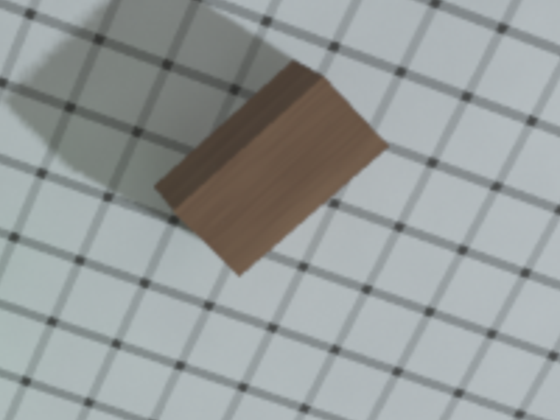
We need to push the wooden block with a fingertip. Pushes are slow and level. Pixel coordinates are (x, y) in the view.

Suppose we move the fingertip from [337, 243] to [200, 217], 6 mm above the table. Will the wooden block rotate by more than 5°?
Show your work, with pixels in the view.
In the view, it goes mostly left.
The center of mass is at [266, 167]. Projected to the push's height, it's at [263, 164].
The push's line passes below the center of mass.
Pushing left, below the center of mass, turns it clockwise.
Answer: Yes.
